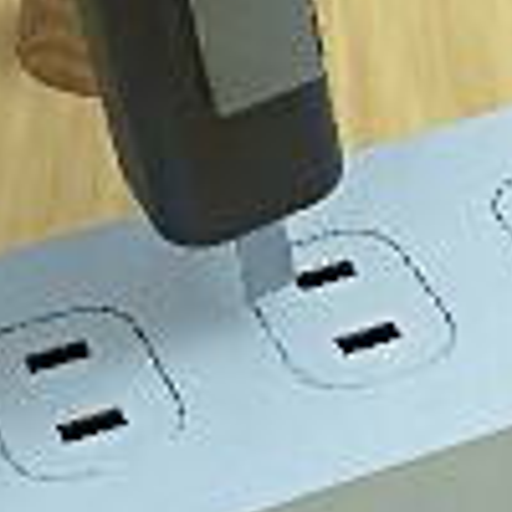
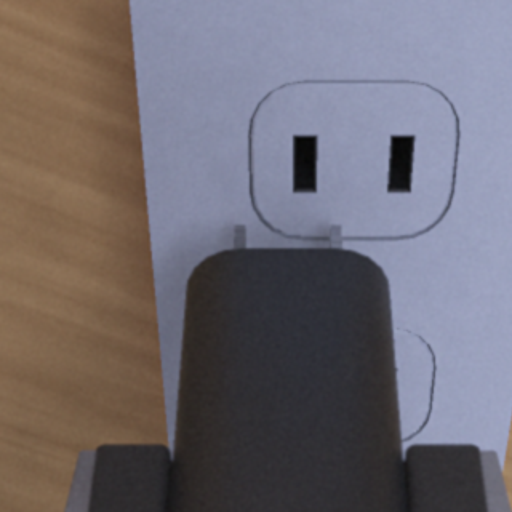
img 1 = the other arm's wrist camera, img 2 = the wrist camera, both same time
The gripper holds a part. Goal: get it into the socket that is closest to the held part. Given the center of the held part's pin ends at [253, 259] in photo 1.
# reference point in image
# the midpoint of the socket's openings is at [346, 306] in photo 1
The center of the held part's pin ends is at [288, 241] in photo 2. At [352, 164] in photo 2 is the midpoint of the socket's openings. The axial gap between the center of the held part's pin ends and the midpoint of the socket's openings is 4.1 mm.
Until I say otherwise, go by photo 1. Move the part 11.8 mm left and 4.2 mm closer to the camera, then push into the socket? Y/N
No. That move goes the wrong way. Swing the part's back end 9° right and 4° farther from the camera, pivoting on its leading end. Move the part 11.8 mm right and 4.2 mm closer to the camera. Then slide it straight in.
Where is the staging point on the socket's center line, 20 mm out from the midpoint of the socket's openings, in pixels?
[347, 182]
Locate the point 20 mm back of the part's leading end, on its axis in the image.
[225, 143]
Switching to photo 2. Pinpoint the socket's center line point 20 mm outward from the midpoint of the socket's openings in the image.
[359, 239]
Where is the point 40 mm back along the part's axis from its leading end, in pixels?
[288, 465]
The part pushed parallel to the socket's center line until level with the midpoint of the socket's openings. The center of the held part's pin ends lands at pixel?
[288, 227]
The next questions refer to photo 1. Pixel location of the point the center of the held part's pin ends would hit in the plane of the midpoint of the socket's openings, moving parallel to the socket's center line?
[253, 283]
